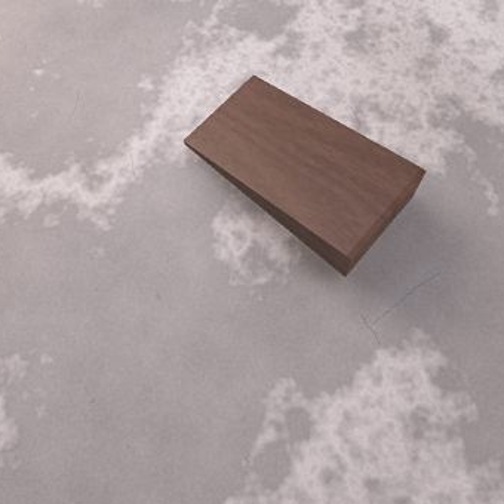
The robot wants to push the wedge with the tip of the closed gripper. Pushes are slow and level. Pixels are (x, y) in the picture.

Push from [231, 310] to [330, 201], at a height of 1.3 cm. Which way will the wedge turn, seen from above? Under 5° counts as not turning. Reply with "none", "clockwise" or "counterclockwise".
counterclockwise
